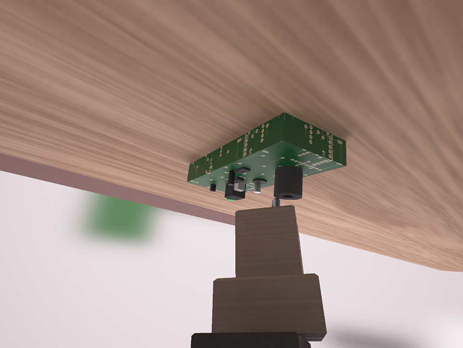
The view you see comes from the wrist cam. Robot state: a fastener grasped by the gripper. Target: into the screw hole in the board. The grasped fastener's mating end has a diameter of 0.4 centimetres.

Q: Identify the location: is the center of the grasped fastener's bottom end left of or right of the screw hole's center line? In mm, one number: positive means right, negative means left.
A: -5.2

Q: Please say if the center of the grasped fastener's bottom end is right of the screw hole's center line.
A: no

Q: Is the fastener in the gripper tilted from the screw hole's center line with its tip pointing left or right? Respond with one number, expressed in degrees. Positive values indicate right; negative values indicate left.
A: -2.5

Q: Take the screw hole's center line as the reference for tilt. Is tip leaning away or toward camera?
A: away

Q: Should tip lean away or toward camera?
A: toward

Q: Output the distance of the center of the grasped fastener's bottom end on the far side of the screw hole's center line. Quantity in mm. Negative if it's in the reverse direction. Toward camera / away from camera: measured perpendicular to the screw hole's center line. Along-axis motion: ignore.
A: 4.9

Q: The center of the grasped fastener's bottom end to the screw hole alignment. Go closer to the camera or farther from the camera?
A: closer
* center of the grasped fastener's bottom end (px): (276, 200)
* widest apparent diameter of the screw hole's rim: 11 px
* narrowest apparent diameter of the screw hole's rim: 3 px
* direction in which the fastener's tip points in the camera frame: [0.11, -0.72, 0.68]
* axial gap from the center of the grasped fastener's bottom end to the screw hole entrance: 0.9 mm
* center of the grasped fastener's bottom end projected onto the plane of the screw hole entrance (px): (276, 198)
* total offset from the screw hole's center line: 7.1 mm
